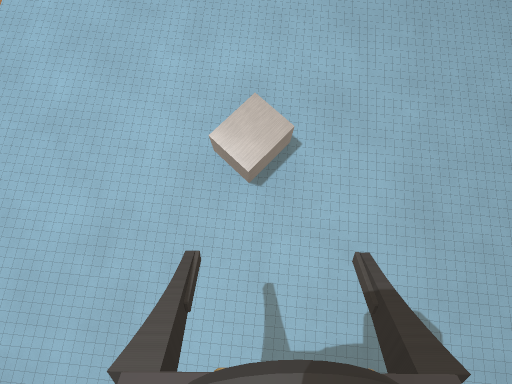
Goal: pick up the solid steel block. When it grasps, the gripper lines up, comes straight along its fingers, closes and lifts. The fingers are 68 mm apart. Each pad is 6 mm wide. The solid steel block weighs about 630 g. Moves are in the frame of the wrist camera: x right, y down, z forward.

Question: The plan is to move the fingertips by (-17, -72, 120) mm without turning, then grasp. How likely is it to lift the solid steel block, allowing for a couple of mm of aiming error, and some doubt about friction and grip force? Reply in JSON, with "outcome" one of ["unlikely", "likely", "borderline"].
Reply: {"outcome": "borderline"}

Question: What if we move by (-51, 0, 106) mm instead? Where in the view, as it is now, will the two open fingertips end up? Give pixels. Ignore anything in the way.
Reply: (163, 226) and (246, 227)

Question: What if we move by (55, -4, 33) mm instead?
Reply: (309, 233) and (430, 235)

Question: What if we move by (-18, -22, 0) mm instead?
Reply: (161, 204) and (313, 206)

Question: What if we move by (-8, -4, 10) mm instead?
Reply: (188, 242) and (329, 243)

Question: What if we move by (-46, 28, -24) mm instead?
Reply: (59, 347) and (247, 349)

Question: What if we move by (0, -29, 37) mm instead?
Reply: (213, 189) and (331, 190)

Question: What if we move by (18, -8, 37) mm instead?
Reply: (244, 226) and (362, 227)

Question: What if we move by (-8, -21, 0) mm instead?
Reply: (182, 208) and (334, 209)
